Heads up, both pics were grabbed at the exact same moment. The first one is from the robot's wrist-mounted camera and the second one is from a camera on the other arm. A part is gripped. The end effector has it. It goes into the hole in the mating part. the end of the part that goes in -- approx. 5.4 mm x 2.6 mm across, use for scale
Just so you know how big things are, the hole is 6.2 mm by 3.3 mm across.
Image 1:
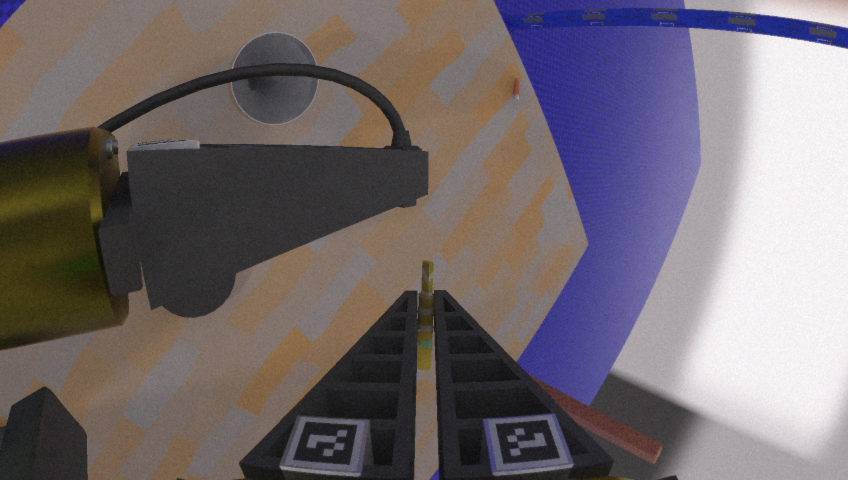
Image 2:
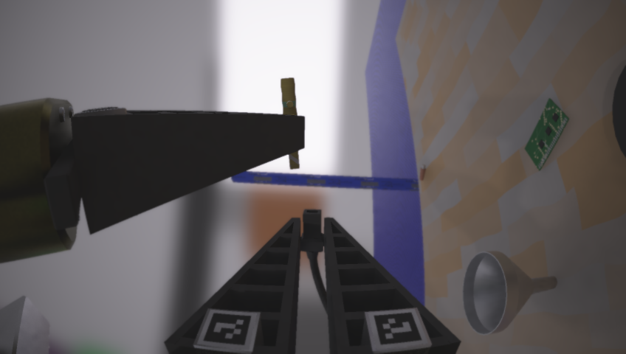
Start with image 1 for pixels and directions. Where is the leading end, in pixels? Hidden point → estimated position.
(428, 261)
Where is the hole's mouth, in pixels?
(401, 205)
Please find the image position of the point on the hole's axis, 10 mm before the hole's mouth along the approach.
(402, 229)
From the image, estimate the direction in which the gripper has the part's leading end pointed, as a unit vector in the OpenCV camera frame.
[0.03, -0.99, -0.17]
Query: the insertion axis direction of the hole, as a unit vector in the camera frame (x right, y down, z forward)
[0.00, -0.96, -0.27]
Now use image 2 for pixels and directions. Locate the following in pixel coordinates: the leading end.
(294, 168)
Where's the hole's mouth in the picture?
(312, 211)
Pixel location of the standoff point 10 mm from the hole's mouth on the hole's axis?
(312, 194)
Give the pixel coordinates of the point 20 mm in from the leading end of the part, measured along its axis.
(291, 132)
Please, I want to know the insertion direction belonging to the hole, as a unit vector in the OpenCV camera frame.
[0.01, 0.96, 0.28]
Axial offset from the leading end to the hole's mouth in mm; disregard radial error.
23 mm
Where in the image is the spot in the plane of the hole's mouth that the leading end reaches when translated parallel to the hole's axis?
(295, 207)
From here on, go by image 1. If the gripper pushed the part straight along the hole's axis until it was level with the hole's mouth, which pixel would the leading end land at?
(428, 207)
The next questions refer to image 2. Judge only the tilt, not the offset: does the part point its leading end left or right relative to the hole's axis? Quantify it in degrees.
3.3 degrees right
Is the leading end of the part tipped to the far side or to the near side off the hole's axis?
far side
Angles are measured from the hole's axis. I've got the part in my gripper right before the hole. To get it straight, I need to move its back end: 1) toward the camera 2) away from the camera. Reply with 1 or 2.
2
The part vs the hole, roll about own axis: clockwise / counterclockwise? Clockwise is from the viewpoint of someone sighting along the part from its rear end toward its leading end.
counterclockwise
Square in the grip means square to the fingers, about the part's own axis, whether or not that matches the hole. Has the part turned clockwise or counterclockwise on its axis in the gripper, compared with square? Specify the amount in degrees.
32.1 degrees clockwise
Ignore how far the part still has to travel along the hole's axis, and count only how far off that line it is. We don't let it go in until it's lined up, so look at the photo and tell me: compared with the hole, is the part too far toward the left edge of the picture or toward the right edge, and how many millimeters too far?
Toward the left edge, 9 mm
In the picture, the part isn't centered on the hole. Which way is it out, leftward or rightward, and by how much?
Leftward, 9 mm
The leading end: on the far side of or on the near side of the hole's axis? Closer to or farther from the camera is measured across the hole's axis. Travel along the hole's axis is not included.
far side
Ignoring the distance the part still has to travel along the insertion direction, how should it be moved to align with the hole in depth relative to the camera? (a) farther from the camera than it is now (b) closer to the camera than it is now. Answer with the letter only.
b
